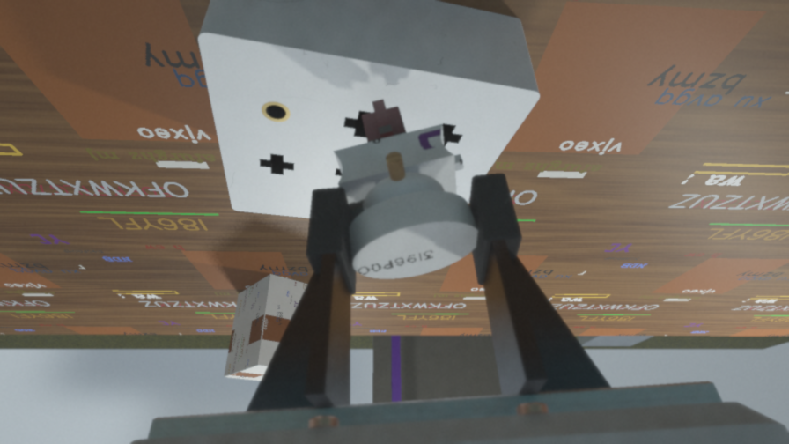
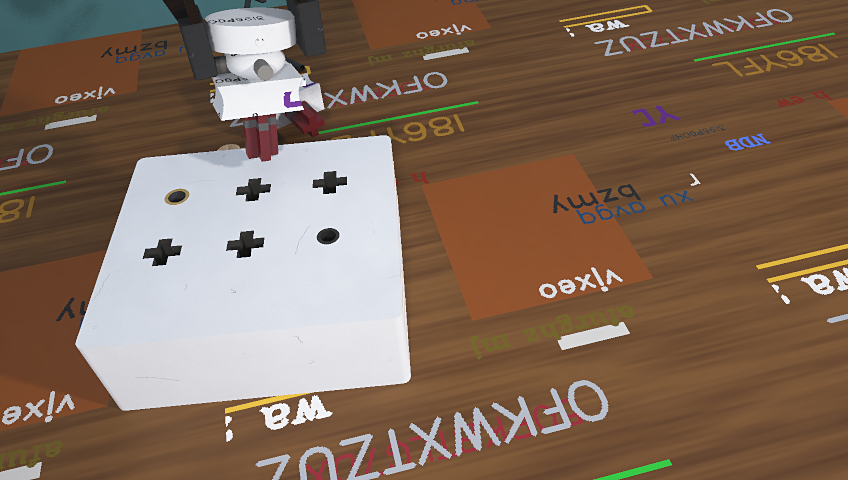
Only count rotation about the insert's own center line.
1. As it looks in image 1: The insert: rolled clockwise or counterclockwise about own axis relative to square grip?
counterclockwise
